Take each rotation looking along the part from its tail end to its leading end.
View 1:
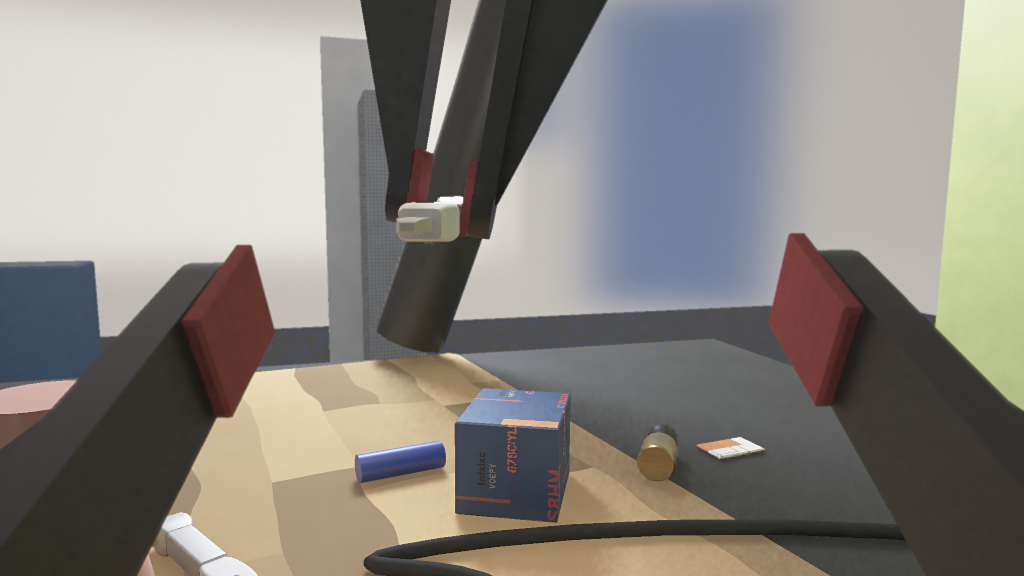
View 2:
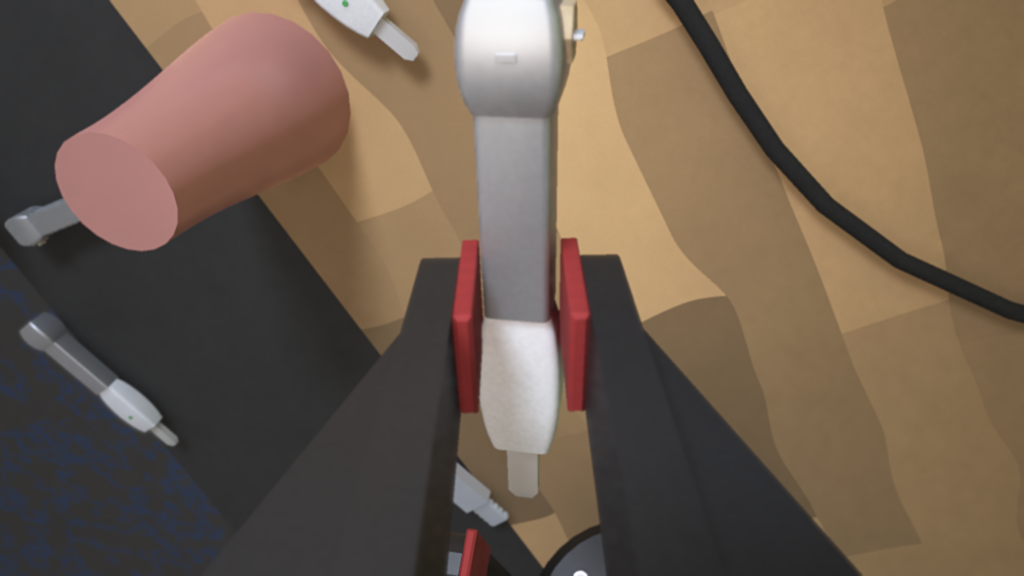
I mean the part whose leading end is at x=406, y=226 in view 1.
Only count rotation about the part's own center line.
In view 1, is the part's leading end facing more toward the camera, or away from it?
toward
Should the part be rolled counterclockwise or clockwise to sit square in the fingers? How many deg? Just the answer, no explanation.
counterclockwise, 10 deg
